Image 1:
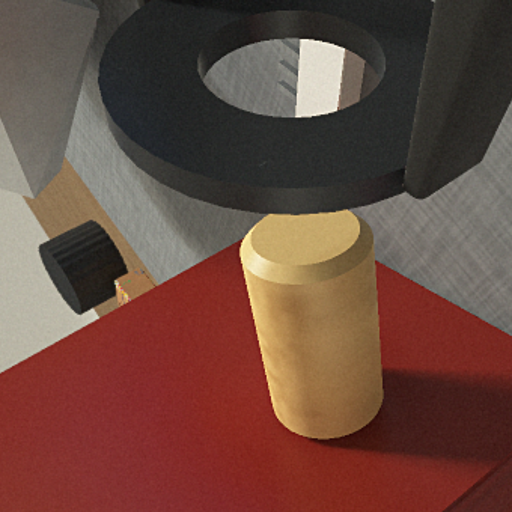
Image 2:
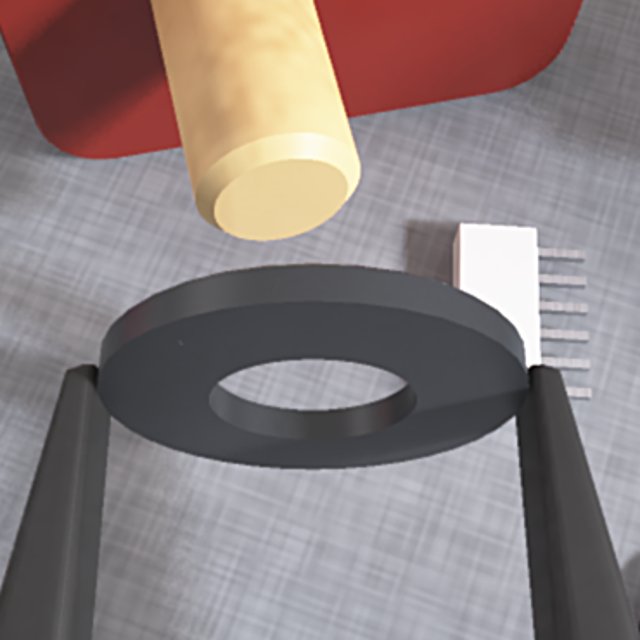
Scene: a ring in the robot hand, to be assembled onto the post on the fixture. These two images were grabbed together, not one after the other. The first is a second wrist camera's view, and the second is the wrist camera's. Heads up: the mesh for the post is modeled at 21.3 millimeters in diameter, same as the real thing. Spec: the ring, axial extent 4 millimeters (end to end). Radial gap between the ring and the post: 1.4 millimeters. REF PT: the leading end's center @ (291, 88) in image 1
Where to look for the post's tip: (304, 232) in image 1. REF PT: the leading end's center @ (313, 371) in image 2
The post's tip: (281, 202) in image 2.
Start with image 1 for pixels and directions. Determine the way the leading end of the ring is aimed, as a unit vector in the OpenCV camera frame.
[0.00, 0.59, 0.81]

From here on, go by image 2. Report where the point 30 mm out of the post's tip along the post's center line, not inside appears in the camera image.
(337, 420)

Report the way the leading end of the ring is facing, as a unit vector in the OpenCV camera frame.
[0.00, -0.94, 0.33]

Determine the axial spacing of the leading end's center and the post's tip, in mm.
23.4 mm

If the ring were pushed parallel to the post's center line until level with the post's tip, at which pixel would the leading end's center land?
(271, 204)

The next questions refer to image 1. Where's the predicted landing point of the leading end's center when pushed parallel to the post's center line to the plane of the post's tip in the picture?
(310, 235)

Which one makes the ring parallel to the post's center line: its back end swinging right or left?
left

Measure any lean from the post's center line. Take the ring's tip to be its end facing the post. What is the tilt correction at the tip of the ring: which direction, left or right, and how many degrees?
Right, 7°

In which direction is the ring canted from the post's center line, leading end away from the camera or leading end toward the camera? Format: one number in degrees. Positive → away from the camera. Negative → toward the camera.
11

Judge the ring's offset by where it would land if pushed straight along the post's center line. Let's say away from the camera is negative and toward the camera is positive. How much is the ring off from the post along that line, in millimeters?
+1.0 mm

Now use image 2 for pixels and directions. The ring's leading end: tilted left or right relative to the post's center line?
right

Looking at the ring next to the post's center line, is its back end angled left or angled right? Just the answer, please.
left
